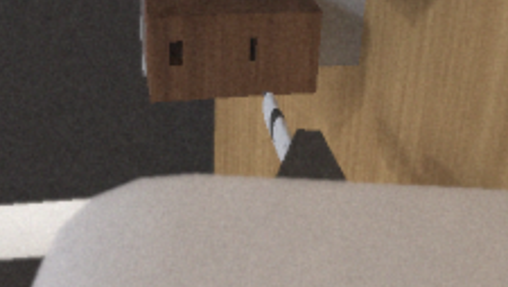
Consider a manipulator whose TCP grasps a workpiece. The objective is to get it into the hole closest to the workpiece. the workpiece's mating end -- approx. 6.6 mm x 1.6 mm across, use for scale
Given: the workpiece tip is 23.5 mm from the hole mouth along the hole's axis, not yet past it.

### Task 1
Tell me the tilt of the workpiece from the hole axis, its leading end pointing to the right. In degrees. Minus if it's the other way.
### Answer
0
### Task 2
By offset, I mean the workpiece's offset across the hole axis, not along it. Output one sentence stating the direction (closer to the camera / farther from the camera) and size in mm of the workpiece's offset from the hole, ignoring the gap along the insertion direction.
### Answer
The workpiece is 3.5 mm farther from the camera.
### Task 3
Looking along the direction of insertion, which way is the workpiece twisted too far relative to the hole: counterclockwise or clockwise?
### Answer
counterclockwise
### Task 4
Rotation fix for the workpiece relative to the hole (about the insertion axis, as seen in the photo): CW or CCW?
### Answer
CW
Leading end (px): (267, 102)
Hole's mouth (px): (253, 49)
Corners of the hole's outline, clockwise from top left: (250, 38), (257, 37), (256, 61), (249, 61)
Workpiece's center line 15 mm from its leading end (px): (279, 132)
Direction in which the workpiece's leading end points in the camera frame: [-0.23, -0.54, 0.81]
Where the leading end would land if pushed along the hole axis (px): (251, 63)
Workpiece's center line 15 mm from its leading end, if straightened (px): (279, 132)
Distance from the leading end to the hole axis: 4.0 mm
